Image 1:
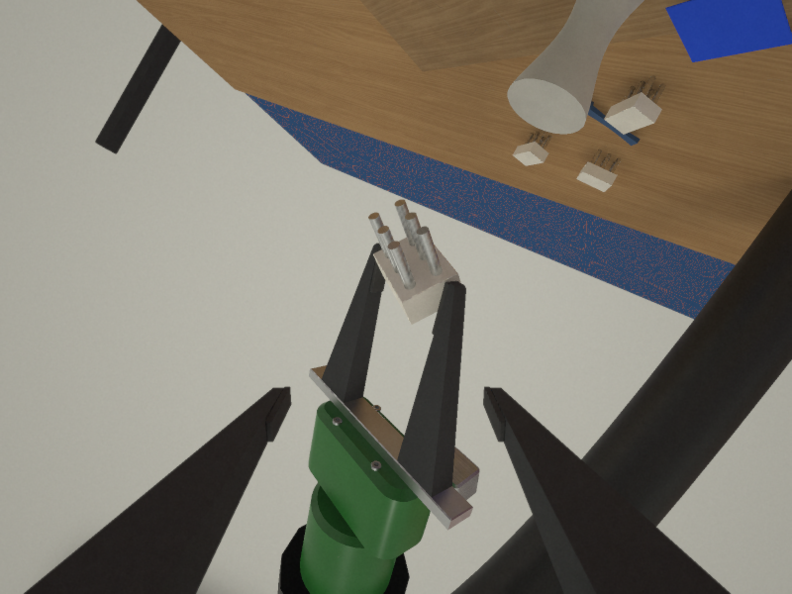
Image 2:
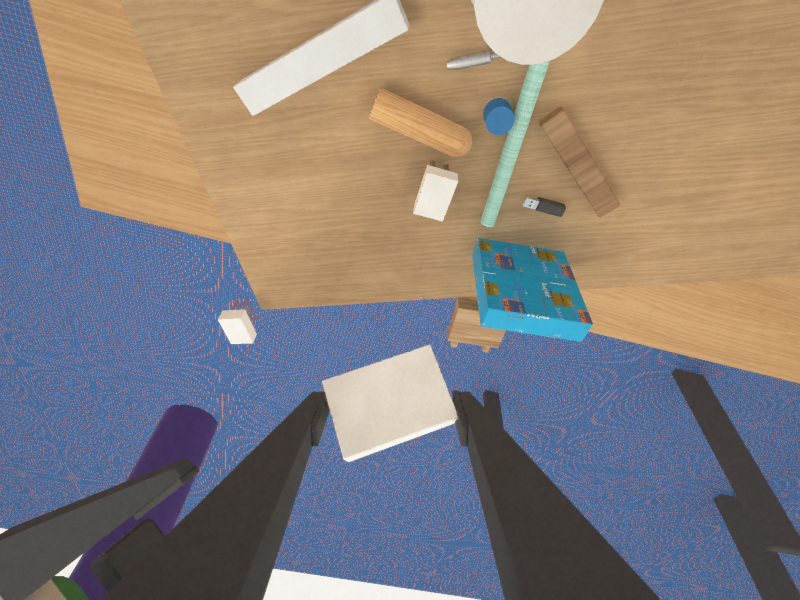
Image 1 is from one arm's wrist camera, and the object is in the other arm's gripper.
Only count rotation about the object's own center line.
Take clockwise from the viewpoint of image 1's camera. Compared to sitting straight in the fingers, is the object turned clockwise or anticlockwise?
Clockwise
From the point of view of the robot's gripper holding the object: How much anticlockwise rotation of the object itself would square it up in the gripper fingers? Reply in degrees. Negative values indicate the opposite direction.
-19
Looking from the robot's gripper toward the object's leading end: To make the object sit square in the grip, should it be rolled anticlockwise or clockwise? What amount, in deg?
Clockwise, 19 degrees
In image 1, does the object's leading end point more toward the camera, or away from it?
Toward
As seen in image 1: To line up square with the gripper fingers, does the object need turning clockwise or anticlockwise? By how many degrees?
Anticlockwise, 19 degrees
